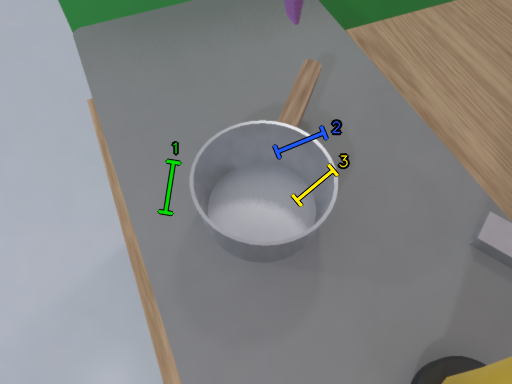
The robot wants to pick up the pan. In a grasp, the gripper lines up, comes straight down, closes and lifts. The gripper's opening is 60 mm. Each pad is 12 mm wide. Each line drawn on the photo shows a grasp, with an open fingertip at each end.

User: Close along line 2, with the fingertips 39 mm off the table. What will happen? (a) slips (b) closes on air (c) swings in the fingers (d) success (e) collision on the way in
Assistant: c
